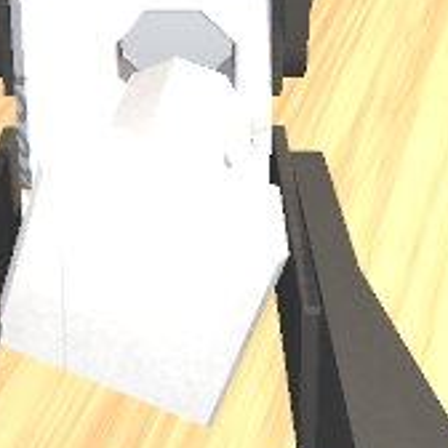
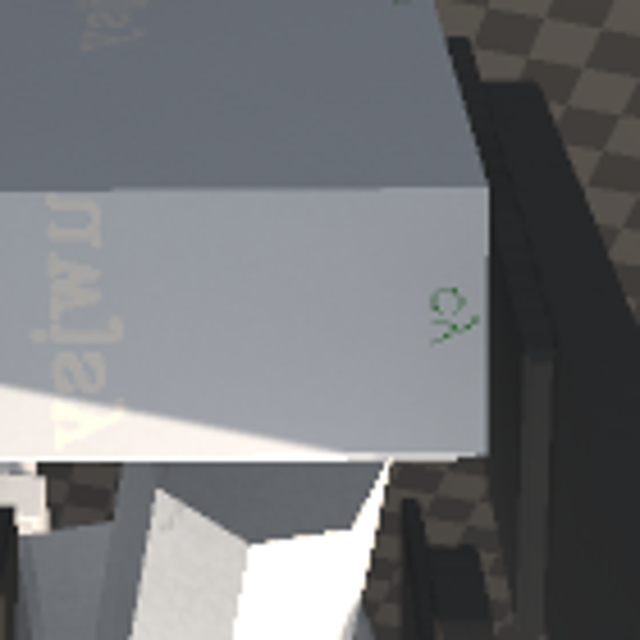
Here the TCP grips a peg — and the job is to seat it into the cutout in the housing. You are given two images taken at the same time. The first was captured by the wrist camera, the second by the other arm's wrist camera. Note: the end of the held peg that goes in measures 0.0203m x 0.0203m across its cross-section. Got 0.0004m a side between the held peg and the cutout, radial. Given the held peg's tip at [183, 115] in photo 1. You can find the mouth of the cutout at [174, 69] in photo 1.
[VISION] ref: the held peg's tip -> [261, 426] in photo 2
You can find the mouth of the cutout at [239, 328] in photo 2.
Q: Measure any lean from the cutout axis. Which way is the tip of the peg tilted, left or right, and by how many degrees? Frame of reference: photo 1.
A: Right, 9 degrees

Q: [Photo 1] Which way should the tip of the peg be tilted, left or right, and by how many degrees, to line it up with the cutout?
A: Left, 9 degrees

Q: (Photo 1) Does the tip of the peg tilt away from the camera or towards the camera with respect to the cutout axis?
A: towards

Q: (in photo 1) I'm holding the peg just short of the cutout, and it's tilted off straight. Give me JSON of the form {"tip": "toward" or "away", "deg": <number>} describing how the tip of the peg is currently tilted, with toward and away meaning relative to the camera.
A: {"tip": "toward", "deg": 7}

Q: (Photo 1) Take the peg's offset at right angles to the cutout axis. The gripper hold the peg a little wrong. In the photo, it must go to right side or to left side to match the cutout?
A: Left side

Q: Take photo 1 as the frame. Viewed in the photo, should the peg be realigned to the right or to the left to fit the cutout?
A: Left

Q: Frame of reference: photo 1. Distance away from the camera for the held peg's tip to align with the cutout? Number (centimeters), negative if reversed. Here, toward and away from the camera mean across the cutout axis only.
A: -0.25
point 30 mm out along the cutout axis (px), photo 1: [168, 172]
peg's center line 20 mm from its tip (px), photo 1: [157, 204]
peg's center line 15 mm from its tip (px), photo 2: [234, 568]
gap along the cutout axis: 1.08 cm
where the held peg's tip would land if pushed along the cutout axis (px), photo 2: [260, 306]
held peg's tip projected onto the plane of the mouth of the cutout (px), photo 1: [184, 83]

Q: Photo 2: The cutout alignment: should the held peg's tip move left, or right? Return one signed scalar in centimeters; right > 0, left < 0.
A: -0.17

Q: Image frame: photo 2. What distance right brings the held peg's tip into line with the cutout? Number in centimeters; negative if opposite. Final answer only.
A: -0.17
